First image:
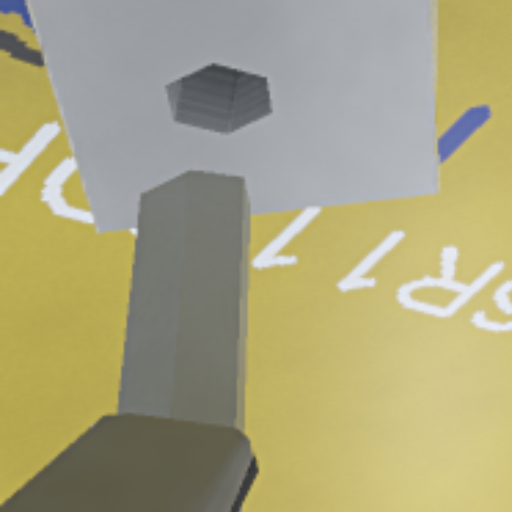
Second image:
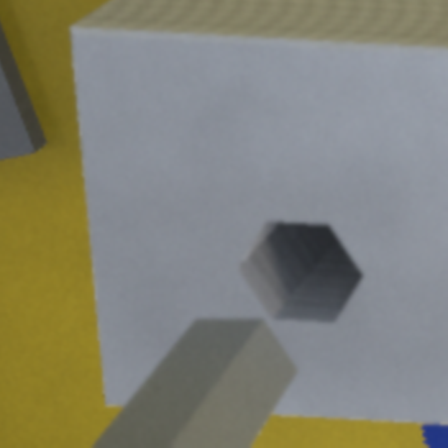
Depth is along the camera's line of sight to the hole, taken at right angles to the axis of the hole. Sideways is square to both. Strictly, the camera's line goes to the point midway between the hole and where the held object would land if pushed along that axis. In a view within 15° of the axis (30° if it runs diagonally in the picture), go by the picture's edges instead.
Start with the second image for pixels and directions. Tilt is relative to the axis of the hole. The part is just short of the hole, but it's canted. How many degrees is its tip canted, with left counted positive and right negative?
+2°
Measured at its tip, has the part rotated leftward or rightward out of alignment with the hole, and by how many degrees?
Leftward, 2°
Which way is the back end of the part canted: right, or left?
It's canted right.
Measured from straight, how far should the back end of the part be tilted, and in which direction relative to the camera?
7°, away from the camera
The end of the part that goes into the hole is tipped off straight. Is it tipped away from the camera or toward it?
away
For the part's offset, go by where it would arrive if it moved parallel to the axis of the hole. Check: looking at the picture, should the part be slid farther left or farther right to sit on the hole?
Farther left
